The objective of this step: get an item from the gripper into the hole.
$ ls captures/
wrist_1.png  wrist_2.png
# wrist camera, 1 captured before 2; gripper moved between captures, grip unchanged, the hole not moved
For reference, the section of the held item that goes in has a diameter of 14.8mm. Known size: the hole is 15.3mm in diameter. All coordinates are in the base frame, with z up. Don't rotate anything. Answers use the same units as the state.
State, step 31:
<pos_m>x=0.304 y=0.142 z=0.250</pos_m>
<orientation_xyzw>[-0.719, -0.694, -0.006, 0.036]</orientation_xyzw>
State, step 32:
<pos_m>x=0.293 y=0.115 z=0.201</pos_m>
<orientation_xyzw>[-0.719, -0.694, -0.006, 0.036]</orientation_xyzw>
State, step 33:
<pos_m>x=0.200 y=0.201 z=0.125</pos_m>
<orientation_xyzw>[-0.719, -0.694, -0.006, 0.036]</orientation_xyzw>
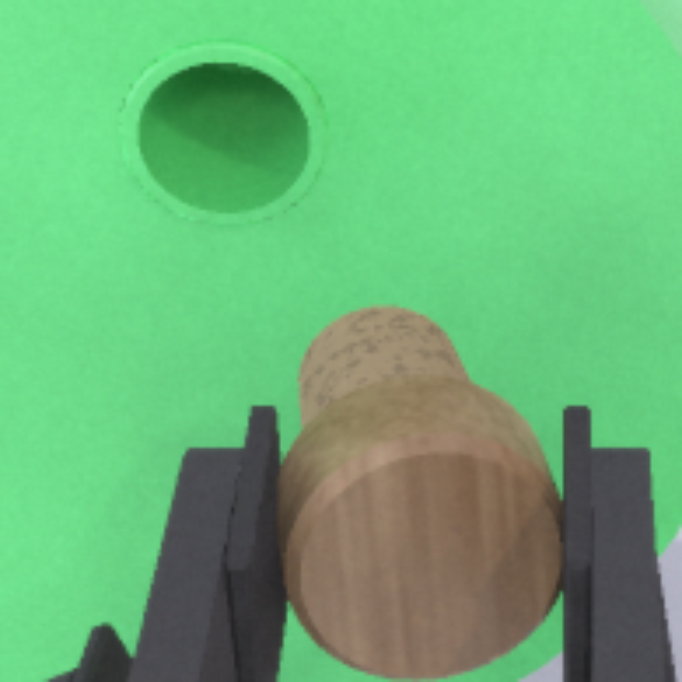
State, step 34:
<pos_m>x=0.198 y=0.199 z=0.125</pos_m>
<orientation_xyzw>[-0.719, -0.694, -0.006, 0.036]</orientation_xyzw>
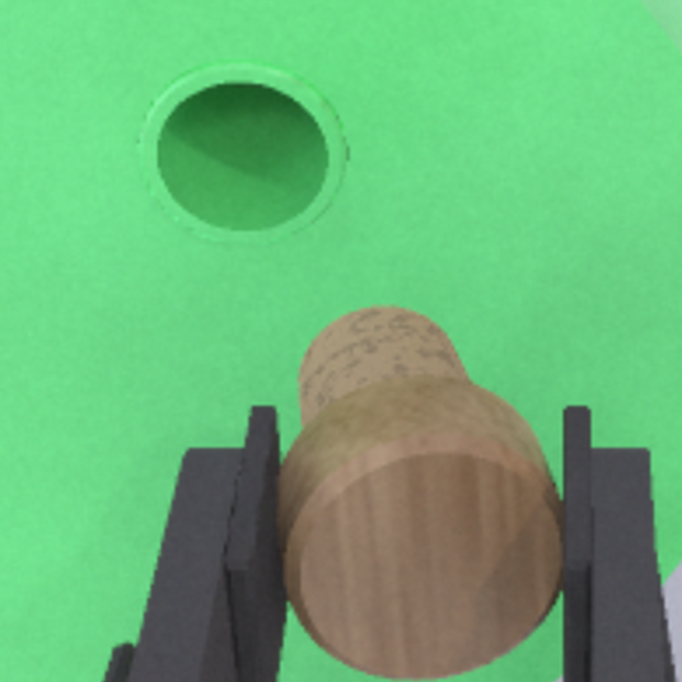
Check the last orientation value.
[-0.719, -0.694, -0.006, 0.036]
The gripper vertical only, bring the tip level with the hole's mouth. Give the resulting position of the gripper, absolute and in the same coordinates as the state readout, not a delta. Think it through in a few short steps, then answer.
Now at x=0.198 y=0.199 z=0.125
Move by x=0.000 y=0.000 z=-0.026
x: 0.198 + 0.000 = 0.198
y: 0.199 + 0.000 = 0.199
z: 0.125 - 0.026 = 0.099
So: x=0.198 y=0.199 z=0.099
